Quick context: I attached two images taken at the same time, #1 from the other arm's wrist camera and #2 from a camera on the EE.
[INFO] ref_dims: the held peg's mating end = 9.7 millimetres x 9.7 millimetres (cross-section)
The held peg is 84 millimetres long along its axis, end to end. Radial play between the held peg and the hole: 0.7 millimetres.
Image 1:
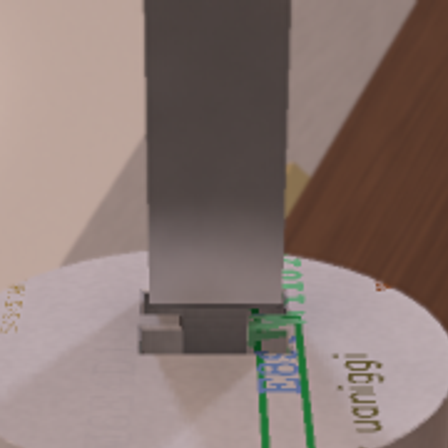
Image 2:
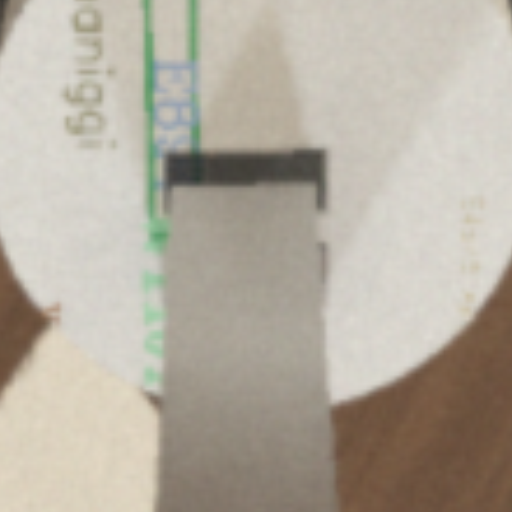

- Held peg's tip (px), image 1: (215, 285)
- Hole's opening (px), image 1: (214, 320)
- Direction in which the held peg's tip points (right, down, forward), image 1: [0.00, 0.80, 0.60]
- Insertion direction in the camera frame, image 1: [0.00, 0.80, 0.60]
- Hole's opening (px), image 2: (244, 229)
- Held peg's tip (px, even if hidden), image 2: (244, 250)
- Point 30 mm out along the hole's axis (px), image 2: (245, 400)
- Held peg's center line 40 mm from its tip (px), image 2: (245, 496)
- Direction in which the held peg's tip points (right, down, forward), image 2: [0.00, -0.50, 0.86]
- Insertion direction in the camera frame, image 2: [0.00, -0.50, 0.86]
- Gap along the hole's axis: 2.6 mm
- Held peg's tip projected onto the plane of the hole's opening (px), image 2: (243, 237)
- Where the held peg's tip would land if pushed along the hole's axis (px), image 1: (215, 316)
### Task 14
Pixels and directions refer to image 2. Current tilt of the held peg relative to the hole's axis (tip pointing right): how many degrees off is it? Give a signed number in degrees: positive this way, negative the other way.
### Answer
0.0
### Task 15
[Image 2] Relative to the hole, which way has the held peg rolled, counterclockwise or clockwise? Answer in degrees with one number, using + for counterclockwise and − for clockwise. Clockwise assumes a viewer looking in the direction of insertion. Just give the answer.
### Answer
0.0
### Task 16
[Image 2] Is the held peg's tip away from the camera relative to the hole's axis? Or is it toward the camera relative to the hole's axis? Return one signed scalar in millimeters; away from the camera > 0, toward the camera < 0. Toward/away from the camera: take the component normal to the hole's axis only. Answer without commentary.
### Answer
0.5
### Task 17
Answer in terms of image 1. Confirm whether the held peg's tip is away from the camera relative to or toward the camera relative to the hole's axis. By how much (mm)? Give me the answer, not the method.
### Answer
Away, 0.5 mm
